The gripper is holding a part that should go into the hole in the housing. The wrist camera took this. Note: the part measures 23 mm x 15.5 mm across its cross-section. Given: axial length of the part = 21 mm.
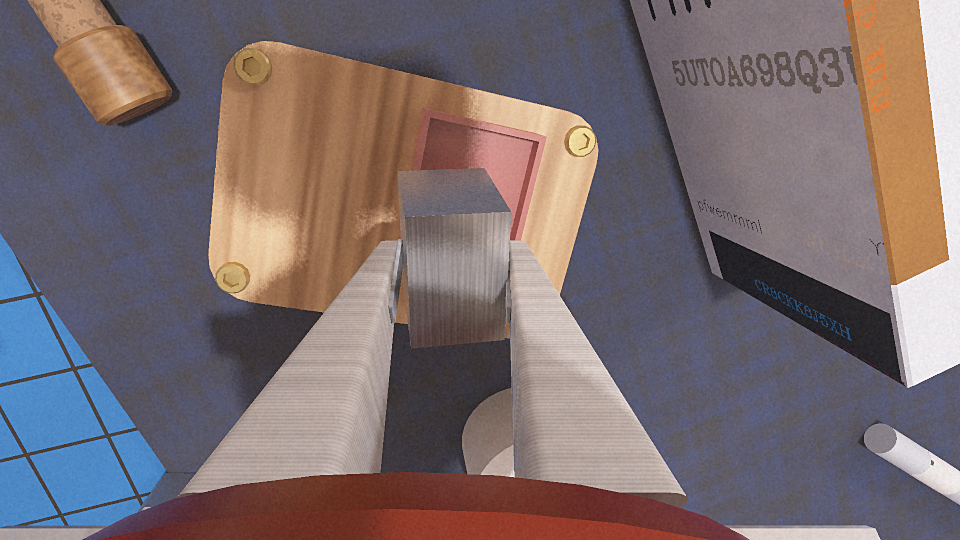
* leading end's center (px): (442, 228)
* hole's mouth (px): (469, 203)
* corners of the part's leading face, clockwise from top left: (397, 171), (484, 167), (481, 279), (403, 285)
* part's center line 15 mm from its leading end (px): (453, 266)
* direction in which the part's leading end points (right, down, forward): [-0.18, -0.47, 0.86]
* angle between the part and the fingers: 21°
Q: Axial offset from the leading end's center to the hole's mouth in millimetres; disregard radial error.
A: Can't tell exactly when looking along the axis: roughly 4 to 16 mm. A look from the side would help.
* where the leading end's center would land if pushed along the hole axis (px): (438, 217)
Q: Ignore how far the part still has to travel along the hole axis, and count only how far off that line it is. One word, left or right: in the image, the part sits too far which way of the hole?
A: left
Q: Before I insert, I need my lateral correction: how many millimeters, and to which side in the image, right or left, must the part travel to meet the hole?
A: 7 mm, right
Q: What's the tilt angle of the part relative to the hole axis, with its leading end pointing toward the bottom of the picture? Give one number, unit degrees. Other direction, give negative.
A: -10
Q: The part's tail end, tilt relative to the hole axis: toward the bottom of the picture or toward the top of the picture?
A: down
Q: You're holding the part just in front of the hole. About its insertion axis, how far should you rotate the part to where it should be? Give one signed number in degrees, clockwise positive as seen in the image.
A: +13°
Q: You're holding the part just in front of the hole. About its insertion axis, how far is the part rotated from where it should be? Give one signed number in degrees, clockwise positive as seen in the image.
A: -13°
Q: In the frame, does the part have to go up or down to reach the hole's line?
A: It has to go up in the frame.
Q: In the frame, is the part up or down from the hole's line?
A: It's down from the line in the frame.
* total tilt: 10°
